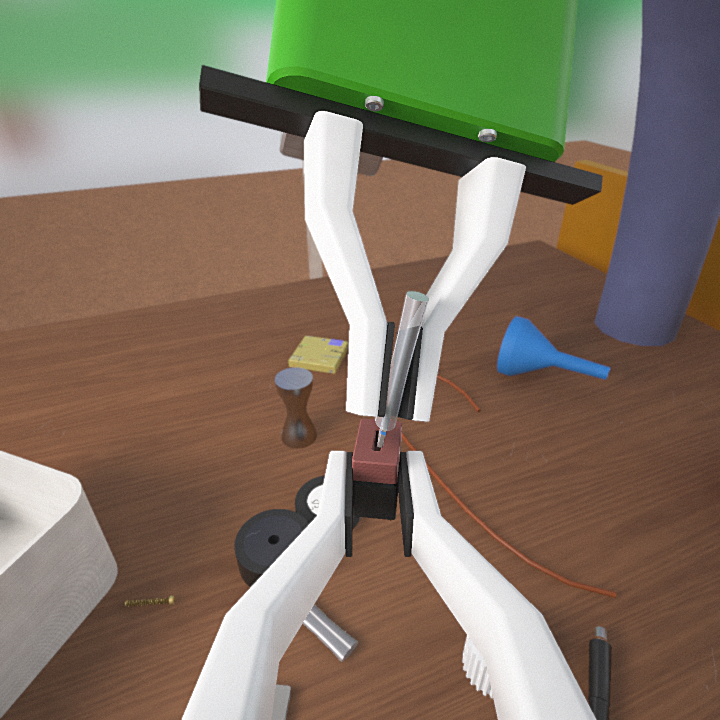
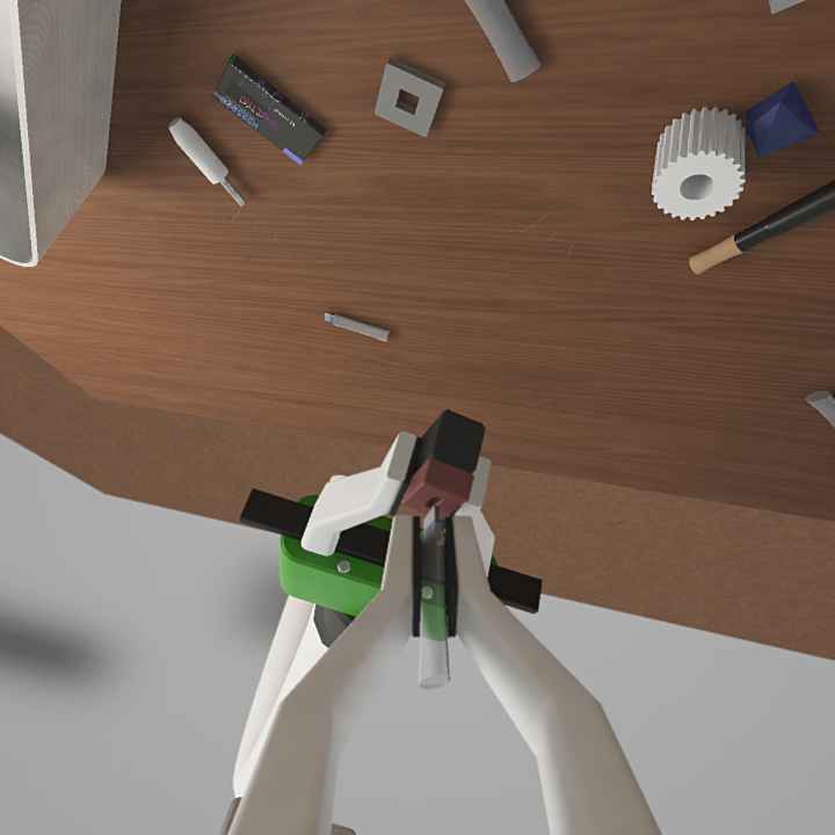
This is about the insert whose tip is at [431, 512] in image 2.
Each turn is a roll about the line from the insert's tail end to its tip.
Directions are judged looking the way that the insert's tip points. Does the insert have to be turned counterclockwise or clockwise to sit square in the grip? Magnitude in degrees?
counterclockwise, 18 degrees
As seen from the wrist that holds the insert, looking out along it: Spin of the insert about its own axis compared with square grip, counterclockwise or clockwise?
clockwise
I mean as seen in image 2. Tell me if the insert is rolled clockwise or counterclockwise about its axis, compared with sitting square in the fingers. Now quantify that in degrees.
clockwise, 18 degrees
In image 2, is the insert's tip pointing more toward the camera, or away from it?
away
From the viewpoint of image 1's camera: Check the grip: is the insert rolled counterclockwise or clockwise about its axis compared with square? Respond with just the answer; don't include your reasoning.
clockwise
